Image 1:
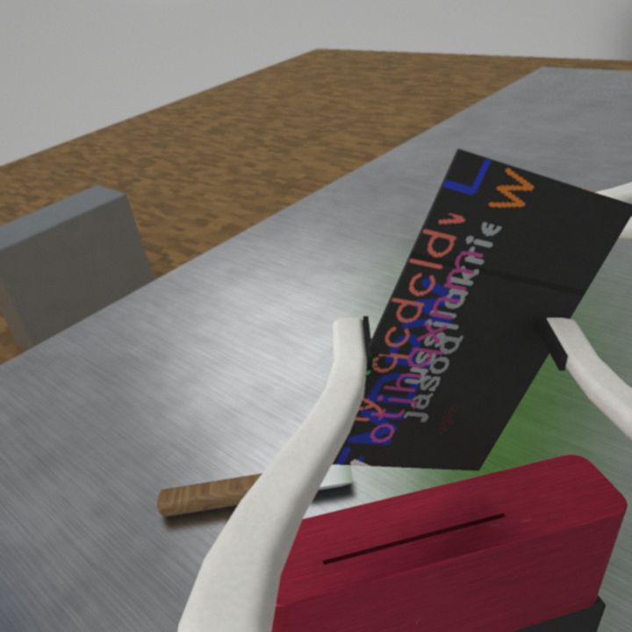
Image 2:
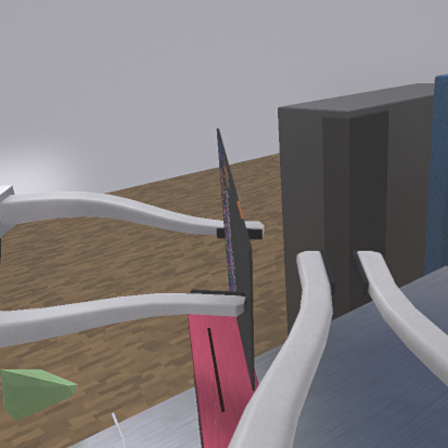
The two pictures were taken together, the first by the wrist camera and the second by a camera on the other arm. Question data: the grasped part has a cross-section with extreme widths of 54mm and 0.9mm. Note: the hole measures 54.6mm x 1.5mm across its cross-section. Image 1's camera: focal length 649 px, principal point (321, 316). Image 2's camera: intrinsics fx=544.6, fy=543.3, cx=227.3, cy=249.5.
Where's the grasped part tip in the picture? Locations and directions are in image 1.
(402, 467)
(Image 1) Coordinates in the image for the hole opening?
(417, 537)
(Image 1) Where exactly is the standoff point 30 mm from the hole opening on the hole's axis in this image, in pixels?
(426, 456)
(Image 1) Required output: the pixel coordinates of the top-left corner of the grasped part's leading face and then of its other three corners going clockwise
(320, 462), (473, 469), (475, 471), (321, 464)
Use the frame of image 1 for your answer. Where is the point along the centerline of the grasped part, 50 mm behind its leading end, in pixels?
(482, 315)
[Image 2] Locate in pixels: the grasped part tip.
(240, 332)
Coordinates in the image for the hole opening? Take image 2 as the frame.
(215, 365)
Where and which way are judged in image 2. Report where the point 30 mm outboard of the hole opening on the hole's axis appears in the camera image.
(210, 309)
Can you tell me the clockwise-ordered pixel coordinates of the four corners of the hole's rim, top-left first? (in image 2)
(207, 329), (210, 328), (224, 410), (221, 410)
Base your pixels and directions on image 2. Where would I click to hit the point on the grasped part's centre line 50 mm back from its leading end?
(236, 257)
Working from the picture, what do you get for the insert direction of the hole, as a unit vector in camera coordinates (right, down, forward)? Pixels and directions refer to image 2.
[0.06, 0.87, 0.49]
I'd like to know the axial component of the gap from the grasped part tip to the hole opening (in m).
0.016 m
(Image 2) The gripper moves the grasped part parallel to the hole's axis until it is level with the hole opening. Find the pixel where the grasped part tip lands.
(242, 361)
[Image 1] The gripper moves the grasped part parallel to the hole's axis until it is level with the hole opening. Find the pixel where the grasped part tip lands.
(399, 506)
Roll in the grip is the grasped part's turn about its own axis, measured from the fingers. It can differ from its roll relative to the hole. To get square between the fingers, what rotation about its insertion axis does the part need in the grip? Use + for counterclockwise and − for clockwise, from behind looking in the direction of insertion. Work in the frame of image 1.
-20°
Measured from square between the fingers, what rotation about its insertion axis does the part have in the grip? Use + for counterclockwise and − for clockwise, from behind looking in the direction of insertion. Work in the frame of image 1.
20°
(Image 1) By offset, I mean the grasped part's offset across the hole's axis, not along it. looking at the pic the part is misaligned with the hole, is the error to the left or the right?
to the left
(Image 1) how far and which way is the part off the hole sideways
6 mm left
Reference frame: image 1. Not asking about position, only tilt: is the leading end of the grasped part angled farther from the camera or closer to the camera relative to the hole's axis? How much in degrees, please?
Closer, 8°
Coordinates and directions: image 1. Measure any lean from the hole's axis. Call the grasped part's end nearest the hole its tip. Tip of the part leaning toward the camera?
Yes
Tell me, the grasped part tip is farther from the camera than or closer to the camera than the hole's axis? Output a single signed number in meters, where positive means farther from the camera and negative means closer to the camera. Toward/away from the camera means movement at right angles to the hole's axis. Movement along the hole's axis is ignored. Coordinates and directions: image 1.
0.010
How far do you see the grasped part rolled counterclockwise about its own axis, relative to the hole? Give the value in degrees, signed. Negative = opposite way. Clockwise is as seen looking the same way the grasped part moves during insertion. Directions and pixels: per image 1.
1
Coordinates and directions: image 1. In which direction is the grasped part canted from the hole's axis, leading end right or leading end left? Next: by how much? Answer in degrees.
Left, 19°
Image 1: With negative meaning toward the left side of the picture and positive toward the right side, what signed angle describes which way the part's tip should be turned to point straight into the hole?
+19°
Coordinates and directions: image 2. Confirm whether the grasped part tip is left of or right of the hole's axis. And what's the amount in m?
Right, 0.012 m
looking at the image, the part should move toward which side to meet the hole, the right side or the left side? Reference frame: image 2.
the left side
